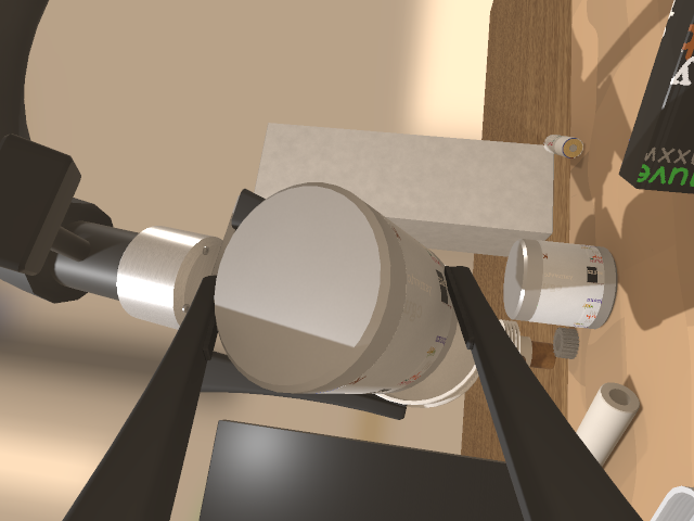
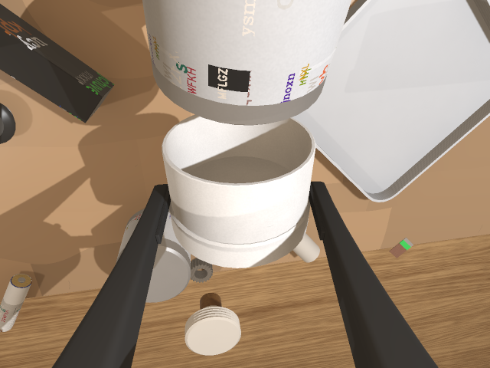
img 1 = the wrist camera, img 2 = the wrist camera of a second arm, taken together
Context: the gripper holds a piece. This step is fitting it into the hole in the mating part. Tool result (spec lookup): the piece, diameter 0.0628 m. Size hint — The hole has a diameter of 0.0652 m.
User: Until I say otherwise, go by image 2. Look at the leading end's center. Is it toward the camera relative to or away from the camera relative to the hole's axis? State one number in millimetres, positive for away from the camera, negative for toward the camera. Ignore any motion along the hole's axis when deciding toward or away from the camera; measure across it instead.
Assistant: -7.0
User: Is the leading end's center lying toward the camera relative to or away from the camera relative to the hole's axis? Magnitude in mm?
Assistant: Toward, 7.0 mm
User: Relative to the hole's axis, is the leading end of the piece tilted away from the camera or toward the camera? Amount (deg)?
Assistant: Away, 15°
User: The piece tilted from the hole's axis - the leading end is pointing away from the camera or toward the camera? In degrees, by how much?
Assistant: Away, 15°
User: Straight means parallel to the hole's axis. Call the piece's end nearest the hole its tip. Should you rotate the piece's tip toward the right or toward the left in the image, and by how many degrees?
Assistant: Toward the right, 5°
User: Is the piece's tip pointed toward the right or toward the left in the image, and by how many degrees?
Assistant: Toward the left, 5°
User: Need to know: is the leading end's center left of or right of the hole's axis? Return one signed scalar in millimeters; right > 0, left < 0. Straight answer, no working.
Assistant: 0.7
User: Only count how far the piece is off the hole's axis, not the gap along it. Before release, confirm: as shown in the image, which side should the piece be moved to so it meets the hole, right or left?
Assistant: Left
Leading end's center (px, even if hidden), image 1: [383, 312]
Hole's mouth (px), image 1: [410, 327]
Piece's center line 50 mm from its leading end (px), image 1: [315, 290]
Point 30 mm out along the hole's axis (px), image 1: [401, 316]
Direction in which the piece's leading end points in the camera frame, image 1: [0.49, 0.24, 0.84]
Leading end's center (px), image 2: [239, 71]
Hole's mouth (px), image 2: [238, 139]
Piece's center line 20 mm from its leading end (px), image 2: [244, 18]
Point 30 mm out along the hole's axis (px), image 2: [237, 73]
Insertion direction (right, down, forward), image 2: [0.00, 0.79, 0.61]
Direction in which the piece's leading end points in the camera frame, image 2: [-0.09, 0.61, 0.79]
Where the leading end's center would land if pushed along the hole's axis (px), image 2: [240, 147]
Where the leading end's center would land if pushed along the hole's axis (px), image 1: [395, 325]
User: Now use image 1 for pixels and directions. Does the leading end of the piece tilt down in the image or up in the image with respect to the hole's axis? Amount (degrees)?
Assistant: Up, 1°
